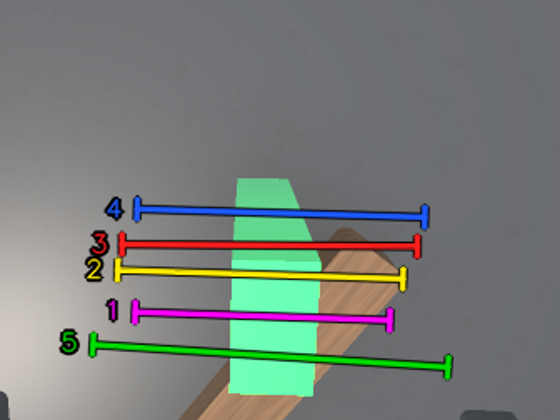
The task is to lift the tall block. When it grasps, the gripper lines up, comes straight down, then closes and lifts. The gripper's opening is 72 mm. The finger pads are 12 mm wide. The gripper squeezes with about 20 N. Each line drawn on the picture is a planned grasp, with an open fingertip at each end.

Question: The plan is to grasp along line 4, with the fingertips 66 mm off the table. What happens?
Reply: It's held firmly, and lifts cleanly.
